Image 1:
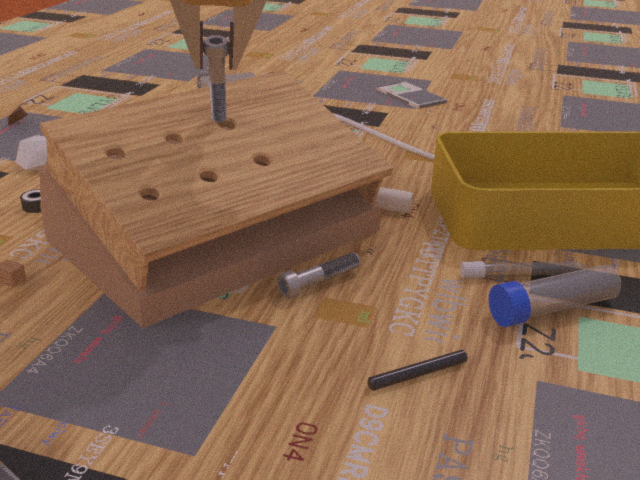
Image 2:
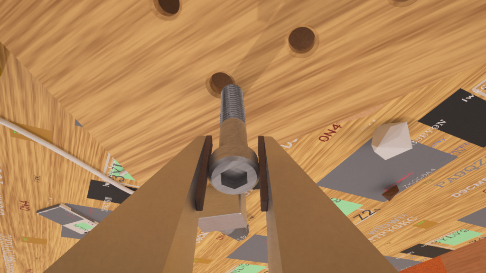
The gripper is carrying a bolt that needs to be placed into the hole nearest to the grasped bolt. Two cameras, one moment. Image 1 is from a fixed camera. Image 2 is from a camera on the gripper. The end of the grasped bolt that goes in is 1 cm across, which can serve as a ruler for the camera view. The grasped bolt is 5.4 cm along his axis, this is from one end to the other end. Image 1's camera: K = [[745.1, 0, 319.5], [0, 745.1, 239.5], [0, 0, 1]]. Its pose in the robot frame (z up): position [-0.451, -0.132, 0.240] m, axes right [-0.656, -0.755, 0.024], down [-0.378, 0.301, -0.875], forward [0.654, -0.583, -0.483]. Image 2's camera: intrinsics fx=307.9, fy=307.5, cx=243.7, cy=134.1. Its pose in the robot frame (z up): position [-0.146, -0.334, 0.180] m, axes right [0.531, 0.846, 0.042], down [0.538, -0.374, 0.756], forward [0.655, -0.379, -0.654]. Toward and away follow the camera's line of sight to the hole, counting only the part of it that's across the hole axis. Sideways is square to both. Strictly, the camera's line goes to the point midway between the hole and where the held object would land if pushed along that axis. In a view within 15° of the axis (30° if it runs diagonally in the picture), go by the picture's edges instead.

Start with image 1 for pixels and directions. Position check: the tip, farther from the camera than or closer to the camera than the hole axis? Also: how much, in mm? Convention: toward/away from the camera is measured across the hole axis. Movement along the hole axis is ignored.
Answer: farther, 2.8 mm

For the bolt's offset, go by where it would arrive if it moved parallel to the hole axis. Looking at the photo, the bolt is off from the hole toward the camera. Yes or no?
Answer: No

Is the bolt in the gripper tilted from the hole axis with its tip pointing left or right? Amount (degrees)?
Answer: right, 10 degrees

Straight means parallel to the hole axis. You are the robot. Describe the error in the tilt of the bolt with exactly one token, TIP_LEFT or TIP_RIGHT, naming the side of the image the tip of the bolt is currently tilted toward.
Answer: TIP_RIGHT
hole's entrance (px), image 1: (227, 123)
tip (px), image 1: (219, 118)
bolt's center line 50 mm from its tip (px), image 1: (216, 47)
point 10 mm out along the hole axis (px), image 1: (229, 110)
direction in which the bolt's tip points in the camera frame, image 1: [-0.06, 0.73, 0.68]
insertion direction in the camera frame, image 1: [-0.23, 0.71, 0.66]
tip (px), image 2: (232, 93)
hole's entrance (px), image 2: (220, 84)
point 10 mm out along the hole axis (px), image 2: (215, 95)
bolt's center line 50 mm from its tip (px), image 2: (233, 169)
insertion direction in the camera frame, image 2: [0.13, -0.55, 0.83]
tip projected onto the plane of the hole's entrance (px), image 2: (232, 92)
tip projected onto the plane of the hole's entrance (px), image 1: (218, 119)
